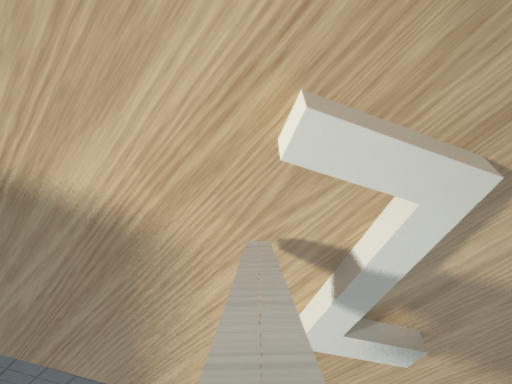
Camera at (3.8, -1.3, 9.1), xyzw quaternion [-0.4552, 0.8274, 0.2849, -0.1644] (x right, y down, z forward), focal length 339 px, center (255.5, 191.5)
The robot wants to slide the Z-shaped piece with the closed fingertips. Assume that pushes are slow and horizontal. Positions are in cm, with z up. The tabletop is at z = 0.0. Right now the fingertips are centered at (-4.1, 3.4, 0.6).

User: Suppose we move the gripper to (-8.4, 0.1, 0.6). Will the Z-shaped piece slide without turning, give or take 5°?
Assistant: Yes

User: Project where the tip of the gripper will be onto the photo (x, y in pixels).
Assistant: (385, 275)

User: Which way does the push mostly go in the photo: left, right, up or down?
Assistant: right

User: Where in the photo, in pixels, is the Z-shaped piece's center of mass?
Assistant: (370, 270)

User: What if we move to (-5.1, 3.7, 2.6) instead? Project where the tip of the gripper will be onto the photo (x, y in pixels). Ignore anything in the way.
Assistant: (268, 307)

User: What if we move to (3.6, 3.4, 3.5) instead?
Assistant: (30, 114)

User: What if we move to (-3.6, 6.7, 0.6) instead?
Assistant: (179, 268)

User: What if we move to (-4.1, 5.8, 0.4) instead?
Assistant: (207, 261)
